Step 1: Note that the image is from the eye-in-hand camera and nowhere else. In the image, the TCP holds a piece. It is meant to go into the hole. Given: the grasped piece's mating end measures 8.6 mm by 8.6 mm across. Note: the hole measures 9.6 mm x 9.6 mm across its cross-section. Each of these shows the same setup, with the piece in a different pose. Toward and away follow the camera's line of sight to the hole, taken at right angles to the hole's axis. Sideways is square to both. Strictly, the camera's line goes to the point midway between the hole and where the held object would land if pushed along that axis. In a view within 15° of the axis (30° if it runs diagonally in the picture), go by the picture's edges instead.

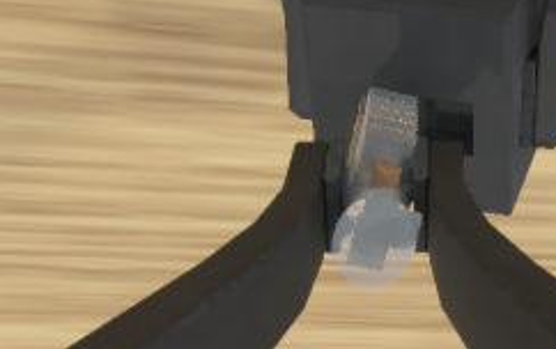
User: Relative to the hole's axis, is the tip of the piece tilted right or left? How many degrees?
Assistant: Left, 9 degrees

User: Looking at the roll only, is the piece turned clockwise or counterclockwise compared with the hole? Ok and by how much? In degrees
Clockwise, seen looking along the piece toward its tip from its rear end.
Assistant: Clockwise, 14 degrees

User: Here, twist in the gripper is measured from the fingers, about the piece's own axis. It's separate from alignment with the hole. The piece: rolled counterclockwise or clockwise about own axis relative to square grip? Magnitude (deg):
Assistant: Clockwise, 14 degrees

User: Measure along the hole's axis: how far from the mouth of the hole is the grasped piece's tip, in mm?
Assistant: 3 mm

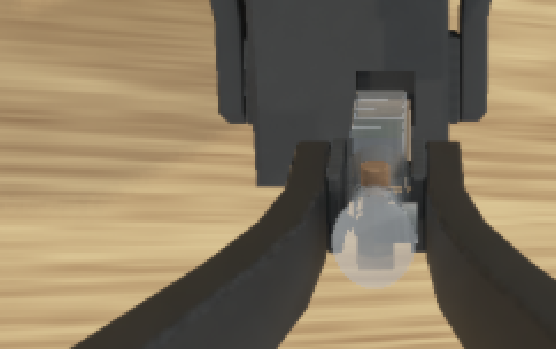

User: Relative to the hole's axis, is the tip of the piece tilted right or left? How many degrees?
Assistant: 0 degrees

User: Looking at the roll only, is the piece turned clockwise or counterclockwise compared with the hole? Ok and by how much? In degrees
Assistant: 0 degrees

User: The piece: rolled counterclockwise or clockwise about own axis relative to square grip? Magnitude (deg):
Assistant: 0 degrees

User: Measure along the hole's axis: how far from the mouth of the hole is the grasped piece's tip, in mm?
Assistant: 14 mm

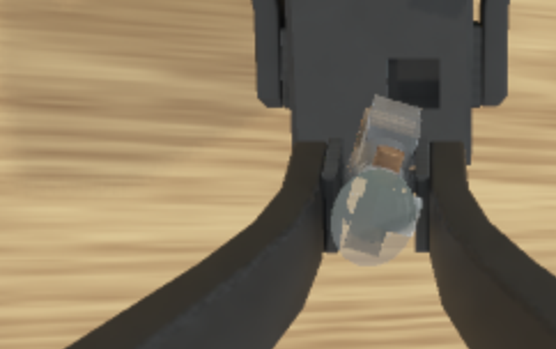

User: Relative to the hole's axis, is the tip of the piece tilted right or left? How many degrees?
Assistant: Right, 1 degree

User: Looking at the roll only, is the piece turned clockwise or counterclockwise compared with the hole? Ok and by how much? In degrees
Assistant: Clockwise, 17 degrees

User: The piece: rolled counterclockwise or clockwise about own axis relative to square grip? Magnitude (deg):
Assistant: Clockwise, 17 degrees

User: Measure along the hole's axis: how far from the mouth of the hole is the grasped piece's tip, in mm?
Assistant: 29 mm

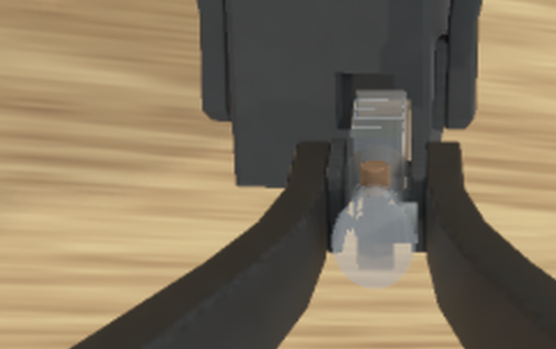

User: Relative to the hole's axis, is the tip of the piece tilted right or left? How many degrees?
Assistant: Left, 5 degrees

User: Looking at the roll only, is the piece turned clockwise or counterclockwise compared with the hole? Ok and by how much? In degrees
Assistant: Counterclockwise, 1 degree

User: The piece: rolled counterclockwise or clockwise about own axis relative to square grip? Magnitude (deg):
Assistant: 0 degrees

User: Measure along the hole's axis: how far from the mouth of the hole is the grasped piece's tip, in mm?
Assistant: 9 mm

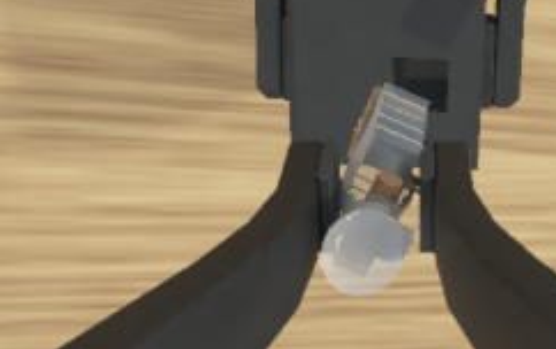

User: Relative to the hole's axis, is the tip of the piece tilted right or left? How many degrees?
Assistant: Right, 1 degree

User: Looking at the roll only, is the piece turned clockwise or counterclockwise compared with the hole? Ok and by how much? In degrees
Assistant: Clockwise, 23 degrees

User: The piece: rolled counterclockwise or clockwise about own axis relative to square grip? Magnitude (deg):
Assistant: Clockwise, 24 degrees

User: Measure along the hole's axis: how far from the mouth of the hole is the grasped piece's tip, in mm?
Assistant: 18 mm

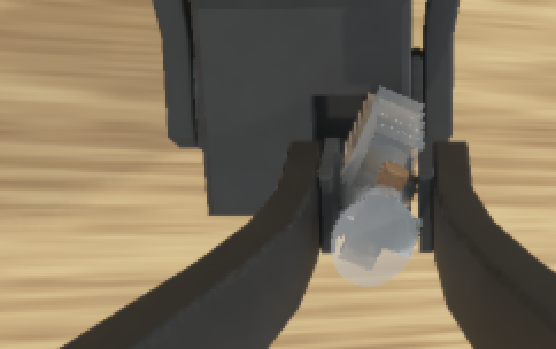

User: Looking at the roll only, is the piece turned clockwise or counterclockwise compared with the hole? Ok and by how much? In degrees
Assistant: Clockwise, 24 degrees

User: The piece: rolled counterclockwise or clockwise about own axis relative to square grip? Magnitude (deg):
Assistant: Clockwise, 24 degrees

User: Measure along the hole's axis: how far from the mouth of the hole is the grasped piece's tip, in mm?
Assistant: 1 mm

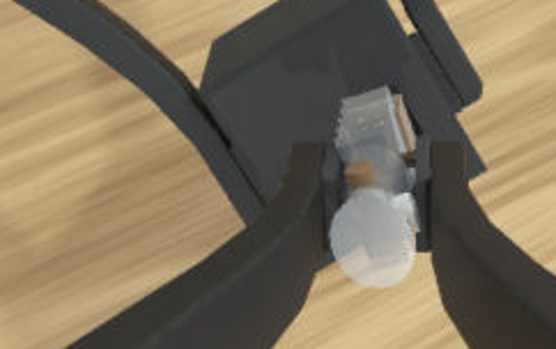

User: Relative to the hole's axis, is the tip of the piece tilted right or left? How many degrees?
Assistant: Right, 7 degrees

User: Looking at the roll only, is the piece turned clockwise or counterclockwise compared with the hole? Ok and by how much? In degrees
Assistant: Clockwise, 12 degrees

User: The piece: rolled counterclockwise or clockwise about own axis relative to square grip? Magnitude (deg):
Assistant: Counterclockwise, 18 degrees

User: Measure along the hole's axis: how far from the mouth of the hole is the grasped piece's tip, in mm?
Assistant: Hard to tell when looking along the axis: probably 0 to 11 mm. A side view would help.
